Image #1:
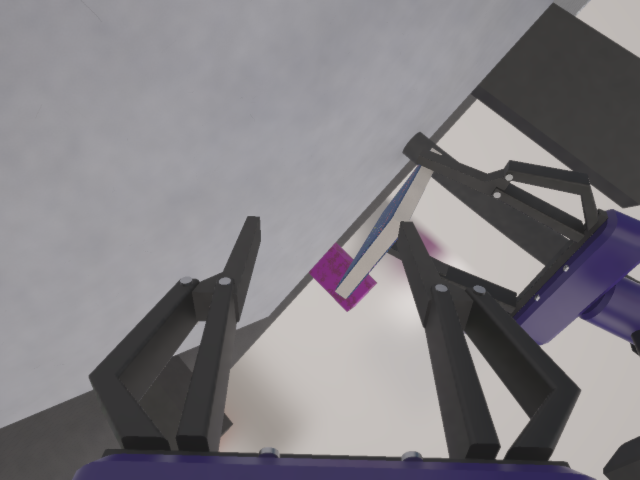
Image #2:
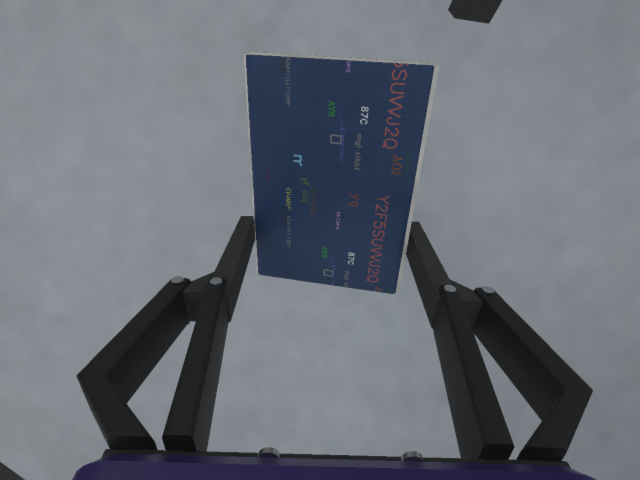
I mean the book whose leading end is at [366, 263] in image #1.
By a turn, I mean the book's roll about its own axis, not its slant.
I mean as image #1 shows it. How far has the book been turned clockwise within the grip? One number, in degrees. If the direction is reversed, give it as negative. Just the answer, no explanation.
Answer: 10
